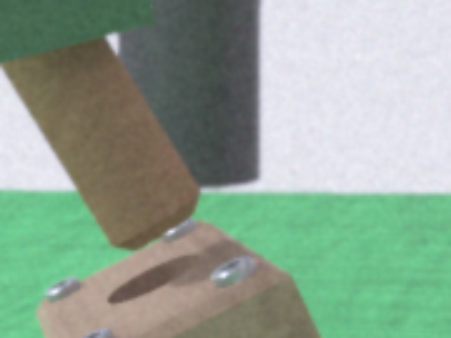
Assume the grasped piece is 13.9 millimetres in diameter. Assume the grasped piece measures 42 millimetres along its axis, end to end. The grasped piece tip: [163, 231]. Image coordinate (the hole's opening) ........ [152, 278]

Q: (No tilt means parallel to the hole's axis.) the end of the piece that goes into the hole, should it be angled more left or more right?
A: left

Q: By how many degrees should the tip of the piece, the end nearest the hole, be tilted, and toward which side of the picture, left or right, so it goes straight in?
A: 5° to the left

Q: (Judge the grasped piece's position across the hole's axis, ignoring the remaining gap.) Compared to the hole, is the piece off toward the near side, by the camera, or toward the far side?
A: Toward the near side, 8 mm.

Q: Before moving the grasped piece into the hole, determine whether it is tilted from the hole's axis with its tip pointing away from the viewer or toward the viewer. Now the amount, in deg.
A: Toward, 6 degrees
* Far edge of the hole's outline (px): [148, 269]
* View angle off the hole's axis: 78 degrees
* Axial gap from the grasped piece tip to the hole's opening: 7 mm
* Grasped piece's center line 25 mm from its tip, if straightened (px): [80, 63]
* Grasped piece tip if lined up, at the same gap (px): [131, 235]
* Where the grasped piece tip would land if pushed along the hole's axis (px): [185, 276]
